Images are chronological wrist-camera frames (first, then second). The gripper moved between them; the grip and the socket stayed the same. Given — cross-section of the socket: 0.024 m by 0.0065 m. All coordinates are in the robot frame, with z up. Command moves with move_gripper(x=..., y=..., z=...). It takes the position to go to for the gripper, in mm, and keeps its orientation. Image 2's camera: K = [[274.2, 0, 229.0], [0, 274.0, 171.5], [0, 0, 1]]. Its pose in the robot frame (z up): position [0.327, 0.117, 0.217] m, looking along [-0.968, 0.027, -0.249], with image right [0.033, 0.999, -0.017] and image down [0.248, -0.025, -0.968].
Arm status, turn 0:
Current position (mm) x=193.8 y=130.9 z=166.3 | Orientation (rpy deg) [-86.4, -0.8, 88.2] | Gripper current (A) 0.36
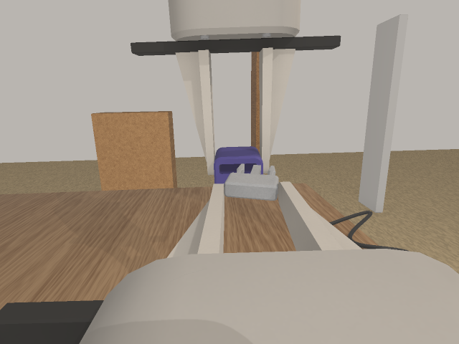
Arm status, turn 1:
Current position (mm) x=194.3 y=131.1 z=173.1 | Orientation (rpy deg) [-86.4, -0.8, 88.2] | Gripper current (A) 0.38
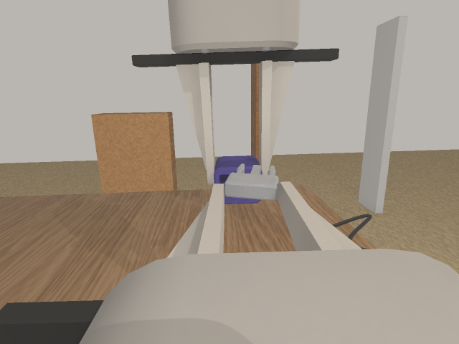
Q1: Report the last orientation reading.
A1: [-86.4, -0.8, 88.2]
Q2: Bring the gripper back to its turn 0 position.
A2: move_gripper(x=193.8, y=130.9, z=166.3)
